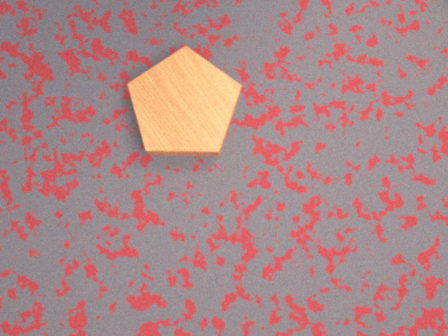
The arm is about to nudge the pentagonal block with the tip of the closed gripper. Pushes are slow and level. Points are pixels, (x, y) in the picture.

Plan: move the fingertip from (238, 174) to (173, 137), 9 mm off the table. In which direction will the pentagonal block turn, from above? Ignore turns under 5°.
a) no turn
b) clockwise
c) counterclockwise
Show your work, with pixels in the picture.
In the picture, it goes mostly left.
The center of mass is at (185, 106).
The push's line passes below the center of mass.
Pushing left, below the center of mass, turns it clockwise.
Answer: b
